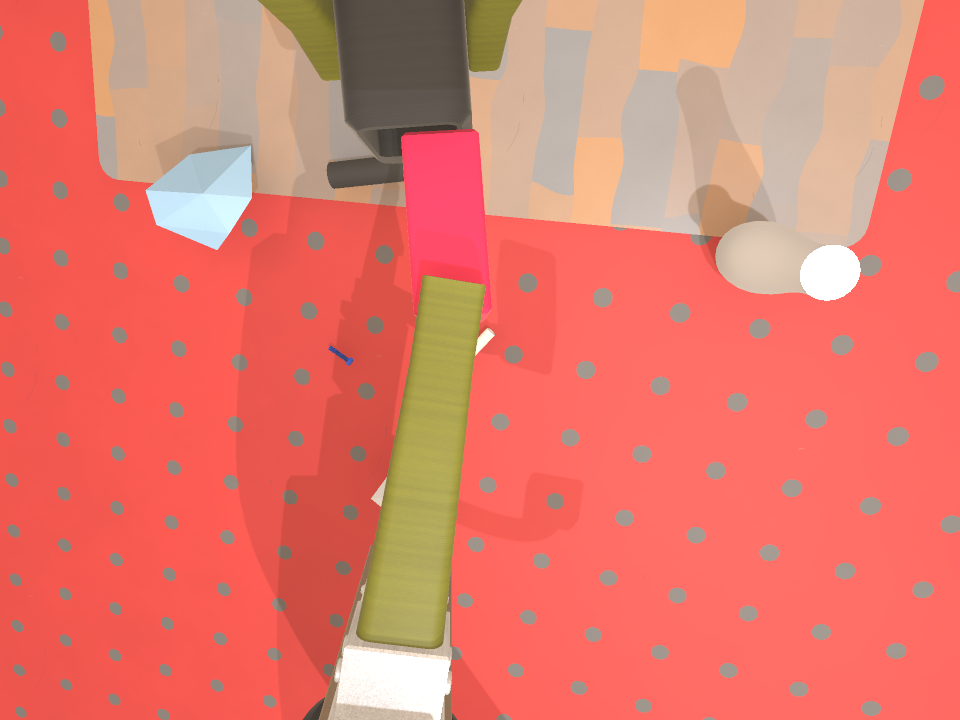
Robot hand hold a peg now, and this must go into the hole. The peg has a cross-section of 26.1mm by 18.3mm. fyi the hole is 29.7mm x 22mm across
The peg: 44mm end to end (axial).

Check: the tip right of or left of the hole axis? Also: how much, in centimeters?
Right, 0.6 cm
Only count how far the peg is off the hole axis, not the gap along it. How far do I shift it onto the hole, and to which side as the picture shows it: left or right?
6 mm to the left
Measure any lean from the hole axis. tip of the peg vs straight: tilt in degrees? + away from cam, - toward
+9°
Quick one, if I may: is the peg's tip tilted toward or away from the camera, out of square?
Away
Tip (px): x=440, y=150
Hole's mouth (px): x=415, y=142
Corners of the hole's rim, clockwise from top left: x=360, y=130, x=456, y=123, x=460, y=151, x=381, y=157
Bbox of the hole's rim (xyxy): [360, 123, 460, 157]
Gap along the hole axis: 0.2 cm
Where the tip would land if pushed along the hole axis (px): x=440, y=141
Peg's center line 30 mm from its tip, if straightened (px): x=449, y=268
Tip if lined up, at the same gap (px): x=415, y=150
